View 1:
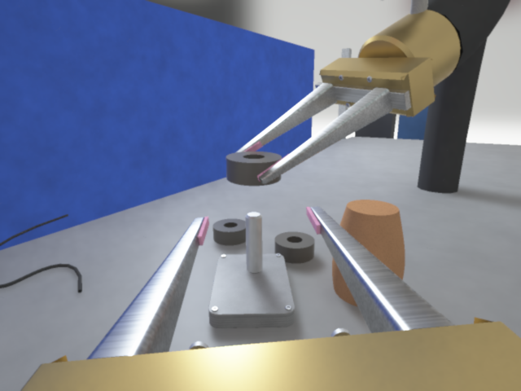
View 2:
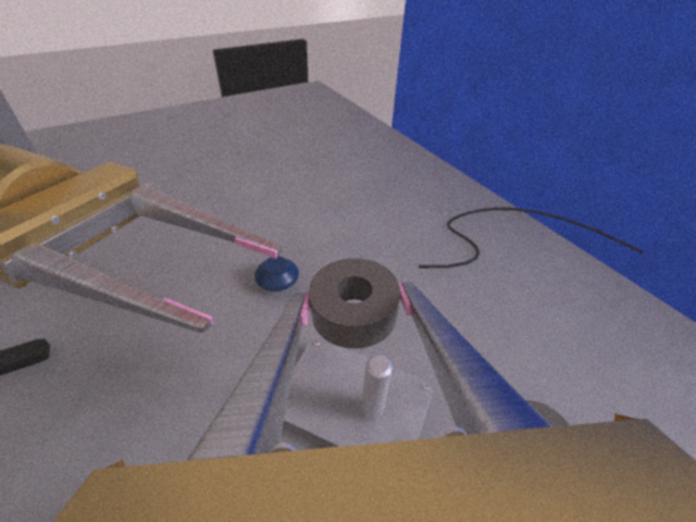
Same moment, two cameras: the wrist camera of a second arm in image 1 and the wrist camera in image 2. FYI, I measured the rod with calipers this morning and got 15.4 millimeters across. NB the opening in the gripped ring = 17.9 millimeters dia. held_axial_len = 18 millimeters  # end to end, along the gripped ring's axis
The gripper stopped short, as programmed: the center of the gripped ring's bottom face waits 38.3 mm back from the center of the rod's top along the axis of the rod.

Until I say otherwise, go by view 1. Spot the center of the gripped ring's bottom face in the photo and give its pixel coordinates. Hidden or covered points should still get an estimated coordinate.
[253, 178]
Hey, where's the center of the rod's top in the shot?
[253, 214]
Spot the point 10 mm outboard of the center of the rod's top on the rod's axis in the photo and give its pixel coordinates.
[253, 203]
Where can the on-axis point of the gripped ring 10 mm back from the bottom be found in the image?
[253, 166]
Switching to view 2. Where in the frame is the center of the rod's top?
[379, 364]
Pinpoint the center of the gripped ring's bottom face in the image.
[354, 312]
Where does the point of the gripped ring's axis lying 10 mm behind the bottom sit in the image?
[354, 300]
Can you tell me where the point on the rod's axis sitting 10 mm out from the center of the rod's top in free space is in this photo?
[380, 354]
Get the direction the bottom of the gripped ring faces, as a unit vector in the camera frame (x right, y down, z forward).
[0.01, 0.73, 0.68]
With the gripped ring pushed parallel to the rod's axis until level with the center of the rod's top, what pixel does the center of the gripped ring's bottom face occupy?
[351, 353]
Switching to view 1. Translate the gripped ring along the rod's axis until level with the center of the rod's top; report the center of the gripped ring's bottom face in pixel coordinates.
[254, 221]
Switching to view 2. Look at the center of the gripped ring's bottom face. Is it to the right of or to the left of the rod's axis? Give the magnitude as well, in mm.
16.7 mm left
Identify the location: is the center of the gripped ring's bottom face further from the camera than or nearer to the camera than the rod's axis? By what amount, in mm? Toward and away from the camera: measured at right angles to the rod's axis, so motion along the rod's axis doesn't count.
4.7 mm further
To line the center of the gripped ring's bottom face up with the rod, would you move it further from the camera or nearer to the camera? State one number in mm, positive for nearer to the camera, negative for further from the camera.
4.7
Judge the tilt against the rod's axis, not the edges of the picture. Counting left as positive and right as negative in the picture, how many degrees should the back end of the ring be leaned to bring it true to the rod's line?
-2°
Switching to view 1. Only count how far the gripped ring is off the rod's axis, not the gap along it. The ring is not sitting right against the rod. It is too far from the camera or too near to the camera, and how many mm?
Too near to the camera, by 17.3 mm.
